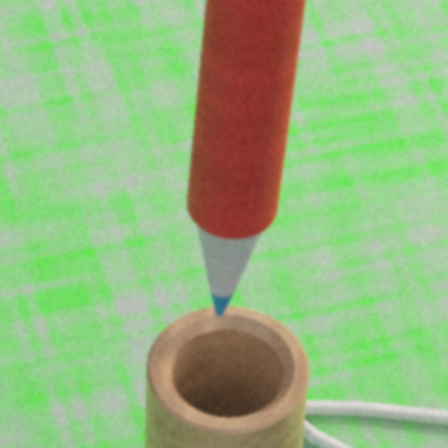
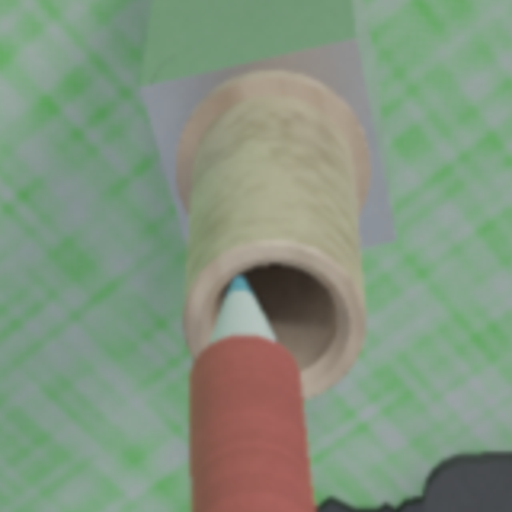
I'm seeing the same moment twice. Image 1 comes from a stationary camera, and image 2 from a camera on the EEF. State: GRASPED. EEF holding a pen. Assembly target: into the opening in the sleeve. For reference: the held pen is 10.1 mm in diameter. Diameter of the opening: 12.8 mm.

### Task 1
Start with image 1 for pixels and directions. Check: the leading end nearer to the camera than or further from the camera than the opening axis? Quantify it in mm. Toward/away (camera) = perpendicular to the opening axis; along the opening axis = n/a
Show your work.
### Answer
Image 1: leading end at (219, 312), opening at (228, 366)
Image 2: leading end at (238, 281), opening at (274, 327)
Let g be the gap along the axis, d the offset away from image 1's camera, and s the offset to the right in image 1
s ≈ -1.3 mm
In image 1 it looks 6.1 mm out along the axis: 0.62 g + 0.79 d = 6.1
In image 2 it looks -4.4 mm out along the axis: 0.49 g - 0.82 d - 0.3 s = -4.4
Solving: g = 1.4 mm, d = 6.7 mm
So: further, 6.7 mm
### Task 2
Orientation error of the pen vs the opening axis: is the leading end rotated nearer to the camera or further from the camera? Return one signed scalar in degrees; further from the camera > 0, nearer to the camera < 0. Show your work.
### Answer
If it were straight, the pen would be seen about 39° from end-on
It's seen about 39° from end-on
Its back end leans 39 - 39 = 0°
So: 0
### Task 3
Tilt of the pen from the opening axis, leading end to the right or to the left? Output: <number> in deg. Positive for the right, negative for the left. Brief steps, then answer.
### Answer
Leading end at (219, 312)
30 mm back along its center line: (239, 137)
If it were straight, that would be at (229, 134)
The difference has a component of 11.0 px to the right
At about 9.42 px/mm, that's 11.0 / 9.42 = 1.2 mm
Its back end leans asin(1.2 / 30) = 2° that way, so its leading end points to the left
So: -2
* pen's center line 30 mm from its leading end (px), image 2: (249, 452)
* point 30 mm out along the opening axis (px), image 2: (276, 501)
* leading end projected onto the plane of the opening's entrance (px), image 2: (238, 274)
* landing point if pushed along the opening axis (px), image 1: (219, 320)
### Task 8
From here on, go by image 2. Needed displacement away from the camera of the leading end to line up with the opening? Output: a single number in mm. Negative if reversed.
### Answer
5.7
